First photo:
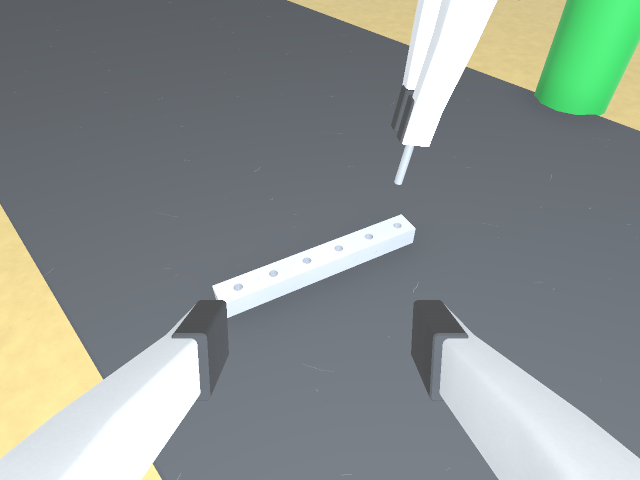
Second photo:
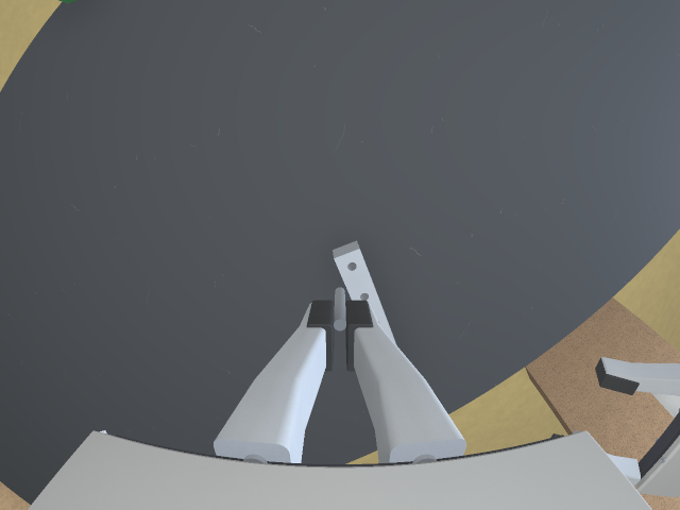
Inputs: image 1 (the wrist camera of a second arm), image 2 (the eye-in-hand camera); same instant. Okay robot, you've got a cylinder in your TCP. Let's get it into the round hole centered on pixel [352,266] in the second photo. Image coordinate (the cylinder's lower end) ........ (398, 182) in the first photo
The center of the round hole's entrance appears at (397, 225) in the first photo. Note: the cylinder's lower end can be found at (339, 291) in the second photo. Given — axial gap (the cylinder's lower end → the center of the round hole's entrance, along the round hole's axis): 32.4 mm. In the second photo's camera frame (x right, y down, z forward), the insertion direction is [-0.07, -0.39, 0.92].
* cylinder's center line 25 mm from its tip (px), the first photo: (407, 151)
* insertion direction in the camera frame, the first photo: [0.01, 0.71, 0.70]
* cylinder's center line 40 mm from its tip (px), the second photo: (339, 319)
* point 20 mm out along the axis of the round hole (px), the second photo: (355, 280)
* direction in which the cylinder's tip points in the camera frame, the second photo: [0.00, -0.22, 0.98]
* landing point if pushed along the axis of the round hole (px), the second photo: (336, 268)
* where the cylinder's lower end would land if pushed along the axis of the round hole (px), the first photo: (393, 216)

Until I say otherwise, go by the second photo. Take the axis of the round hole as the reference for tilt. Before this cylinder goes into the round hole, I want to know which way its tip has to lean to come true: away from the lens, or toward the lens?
Toward the lens

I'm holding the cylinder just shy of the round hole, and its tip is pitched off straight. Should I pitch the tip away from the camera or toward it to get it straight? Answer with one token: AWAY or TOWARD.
TOWARD

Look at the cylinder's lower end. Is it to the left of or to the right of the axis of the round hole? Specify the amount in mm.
left, 10.5 mm

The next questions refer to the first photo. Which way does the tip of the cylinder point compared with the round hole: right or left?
Left

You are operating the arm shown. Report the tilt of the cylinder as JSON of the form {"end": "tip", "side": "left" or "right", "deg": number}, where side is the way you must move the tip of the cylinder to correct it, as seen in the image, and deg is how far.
{"end": "tip", "side": "right", "deg": 8.5}
